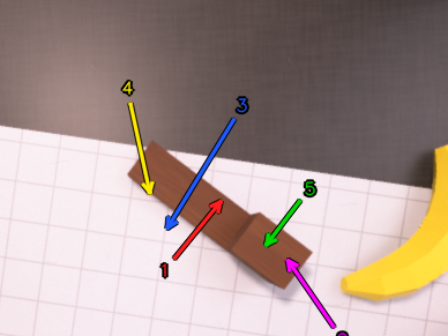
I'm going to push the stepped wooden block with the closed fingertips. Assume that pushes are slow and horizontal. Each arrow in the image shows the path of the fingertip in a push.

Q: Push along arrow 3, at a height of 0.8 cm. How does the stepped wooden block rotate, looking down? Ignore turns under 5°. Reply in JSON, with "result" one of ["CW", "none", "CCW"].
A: {"result": "CCW"}
